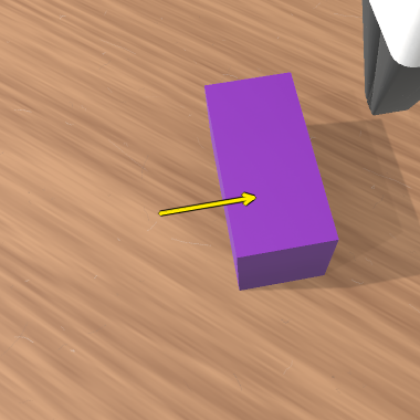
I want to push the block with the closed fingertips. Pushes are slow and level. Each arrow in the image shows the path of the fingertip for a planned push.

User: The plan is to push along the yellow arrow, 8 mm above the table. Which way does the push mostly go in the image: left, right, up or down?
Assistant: right

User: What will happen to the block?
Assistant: It slides along with almost no turn.
